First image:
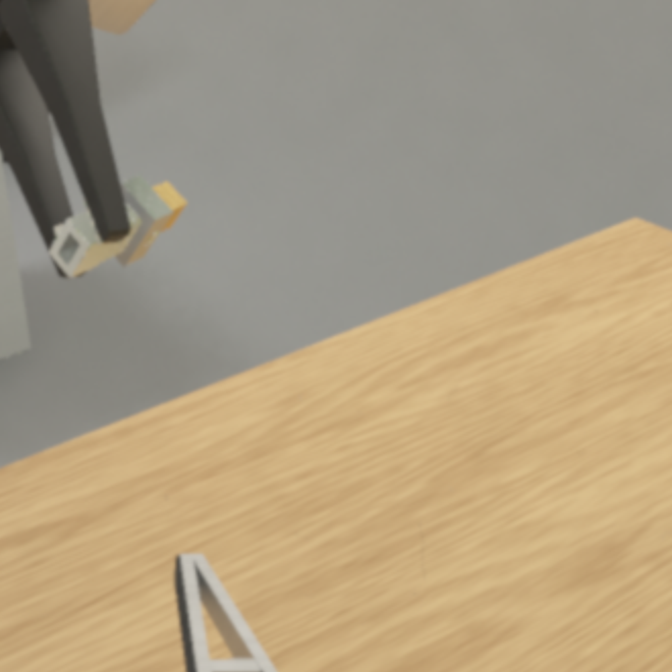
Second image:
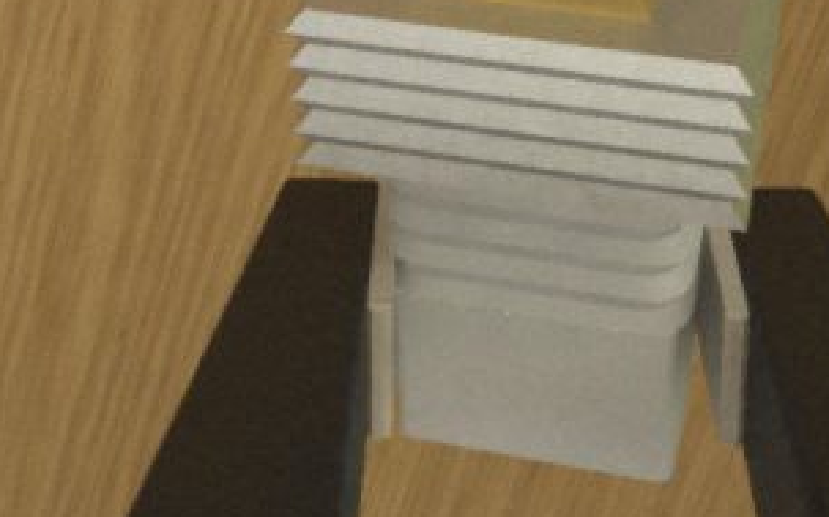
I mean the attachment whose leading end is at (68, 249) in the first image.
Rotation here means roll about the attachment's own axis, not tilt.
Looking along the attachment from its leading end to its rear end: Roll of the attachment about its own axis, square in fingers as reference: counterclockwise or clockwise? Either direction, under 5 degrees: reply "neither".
Counterclockwise
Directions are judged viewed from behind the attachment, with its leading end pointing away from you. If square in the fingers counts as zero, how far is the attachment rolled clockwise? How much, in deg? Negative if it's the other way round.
13
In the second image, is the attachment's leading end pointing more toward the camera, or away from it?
Away
